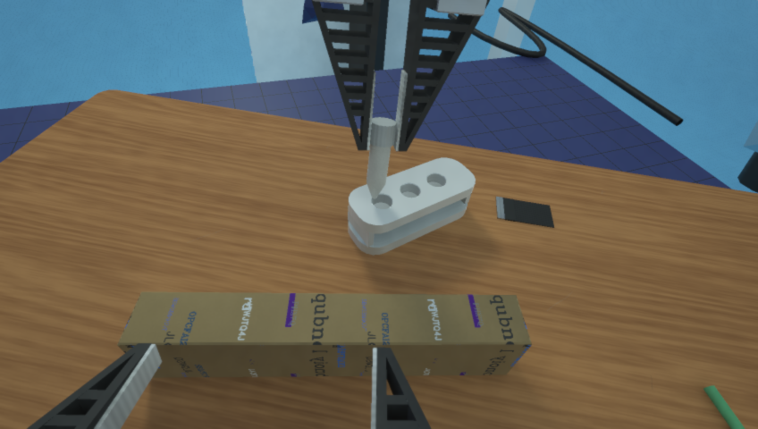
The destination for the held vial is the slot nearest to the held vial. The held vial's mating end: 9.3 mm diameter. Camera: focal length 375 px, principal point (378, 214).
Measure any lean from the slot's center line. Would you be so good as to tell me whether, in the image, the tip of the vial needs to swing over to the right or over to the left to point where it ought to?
It needs to swing 2° over to the right.
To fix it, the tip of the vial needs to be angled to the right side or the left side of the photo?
It needs to be angled to the right side.
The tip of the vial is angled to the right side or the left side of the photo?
It is angled to the left side.
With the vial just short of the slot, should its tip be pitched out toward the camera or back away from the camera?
Back away from the camera
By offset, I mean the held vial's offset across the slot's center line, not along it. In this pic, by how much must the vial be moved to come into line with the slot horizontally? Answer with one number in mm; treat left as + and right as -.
-4.1 mm
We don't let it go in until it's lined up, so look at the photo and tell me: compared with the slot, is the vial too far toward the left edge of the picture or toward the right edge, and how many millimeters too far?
Toward the left edge, 4.1 mm
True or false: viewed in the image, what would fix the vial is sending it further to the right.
True
